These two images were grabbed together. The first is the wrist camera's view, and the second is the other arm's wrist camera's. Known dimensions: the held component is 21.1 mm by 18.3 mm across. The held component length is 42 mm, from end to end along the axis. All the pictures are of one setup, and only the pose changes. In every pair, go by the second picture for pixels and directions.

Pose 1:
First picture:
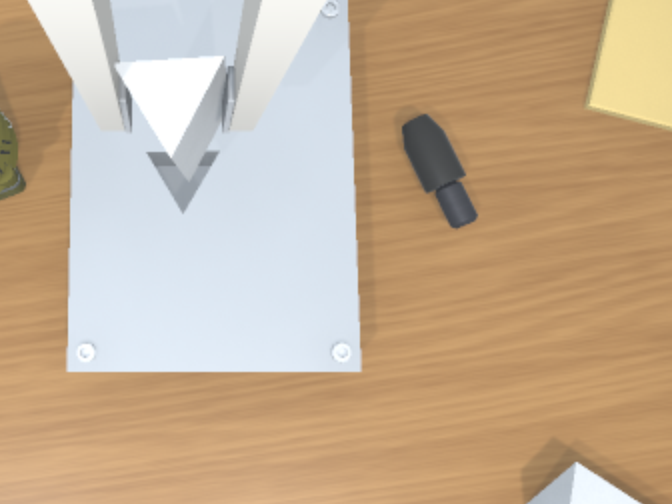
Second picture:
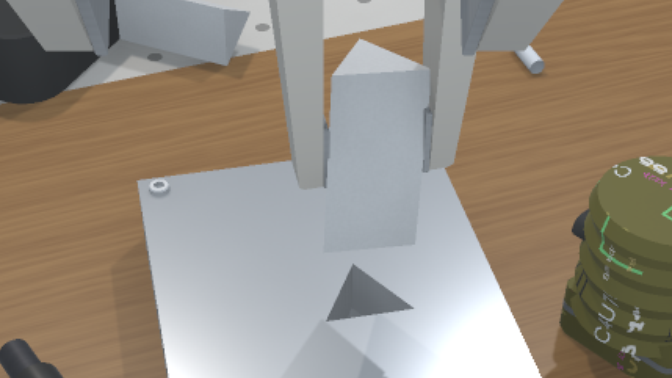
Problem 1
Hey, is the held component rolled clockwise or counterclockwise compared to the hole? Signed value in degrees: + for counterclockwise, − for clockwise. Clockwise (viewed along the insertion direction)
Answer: 1.1

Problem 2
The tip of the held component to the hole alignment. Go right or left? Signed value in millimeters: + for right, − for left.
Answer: 0.9

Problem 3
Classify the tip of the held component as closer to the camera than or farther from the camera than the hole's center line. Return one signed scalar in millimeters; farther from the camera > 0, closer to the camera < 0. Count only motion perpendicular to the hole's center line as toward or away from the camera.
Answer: -3.7

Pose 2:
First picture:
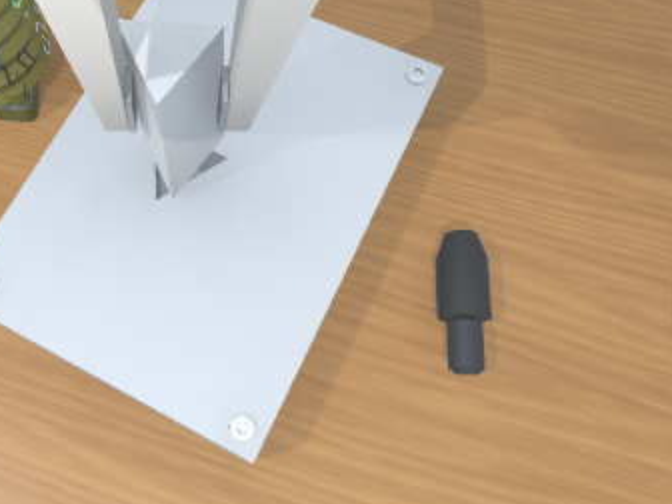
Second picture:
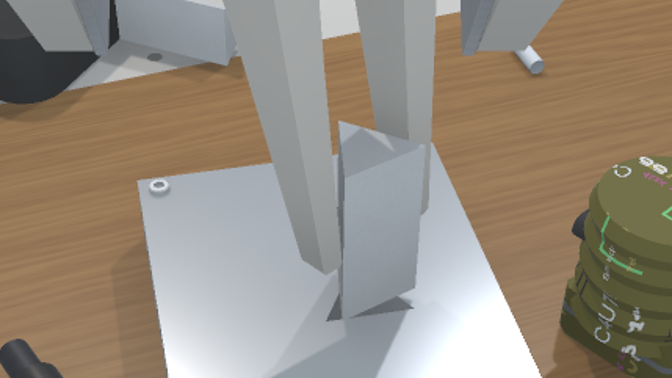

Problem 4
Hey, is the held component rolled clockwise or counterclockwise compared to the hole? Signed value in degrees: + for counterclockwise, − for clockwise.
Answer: 21.2

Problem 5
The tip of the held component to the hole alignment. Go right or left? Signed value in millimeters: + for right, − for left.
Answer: 0.0

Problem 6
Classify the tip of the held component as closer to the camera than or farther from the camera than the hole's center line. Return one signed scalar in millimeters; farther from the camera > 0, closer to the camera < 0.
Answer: 0.0

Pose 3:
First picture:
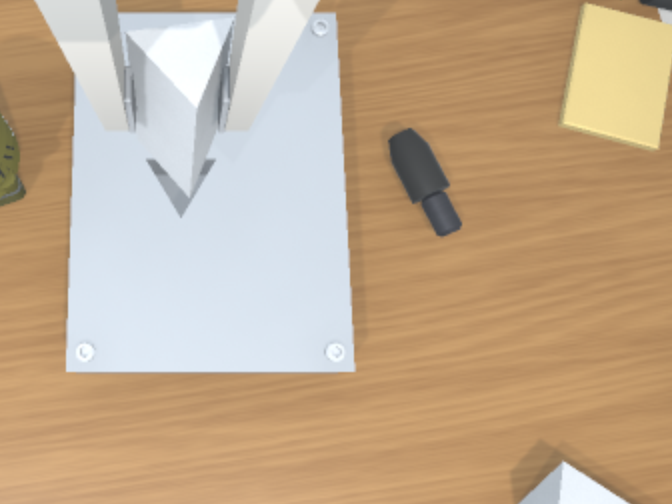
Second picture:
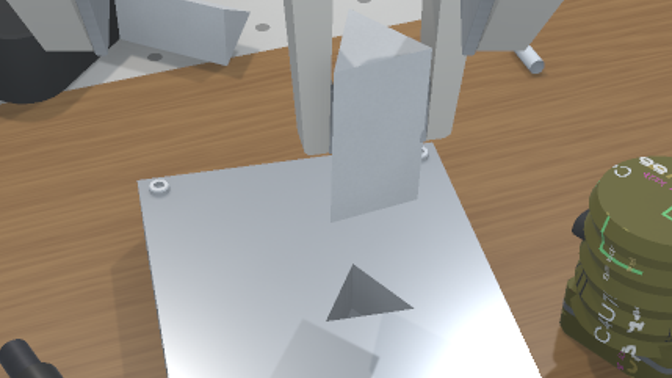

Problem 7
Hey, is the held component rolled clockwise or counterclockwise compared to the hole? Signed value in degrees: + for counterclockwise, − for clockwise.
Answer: 9.5

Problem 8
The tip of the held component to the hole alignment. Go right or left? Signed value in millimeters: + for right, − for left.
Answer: 0.9

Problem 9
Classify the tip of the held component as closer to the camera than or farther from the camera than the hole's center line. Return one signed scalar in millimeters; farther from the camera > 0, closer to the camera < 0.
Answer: 3.6
